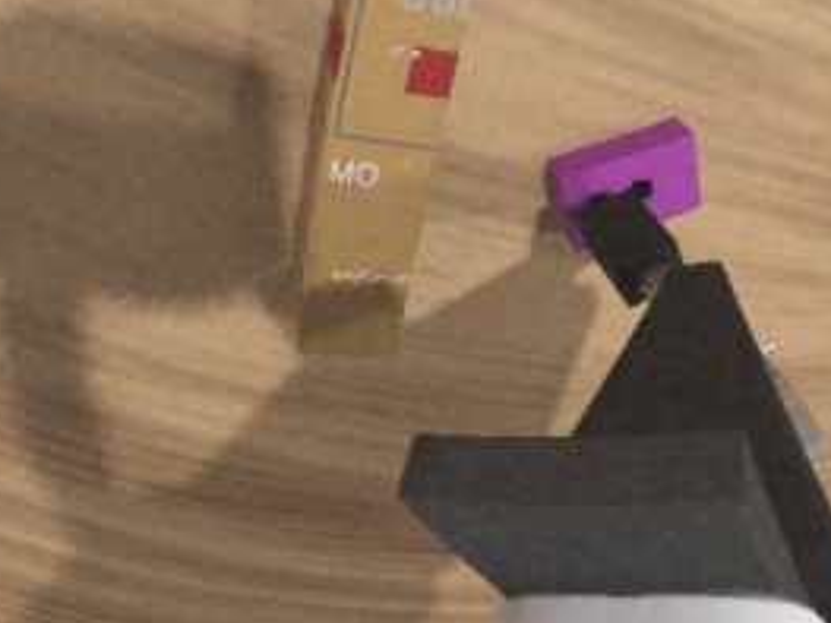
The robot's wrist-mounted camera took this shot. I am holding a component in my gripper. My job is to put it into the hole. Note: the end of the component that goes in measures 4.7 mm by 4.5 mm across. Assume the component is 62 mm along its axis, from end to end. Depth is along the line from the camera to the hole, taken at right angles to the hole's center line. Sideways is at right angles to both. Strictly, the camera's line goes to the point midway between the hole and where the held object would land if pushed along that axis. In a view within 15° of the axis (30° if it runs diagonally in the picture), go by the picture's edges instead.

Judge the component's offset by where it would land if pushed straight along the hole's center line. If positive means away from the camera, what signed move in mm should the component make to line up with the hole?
+4 mm
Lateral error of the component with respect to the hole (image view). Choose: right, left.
Left
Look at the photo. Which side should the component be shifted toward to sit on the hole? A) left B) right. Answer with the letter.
B
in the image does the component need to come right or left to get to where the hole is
right
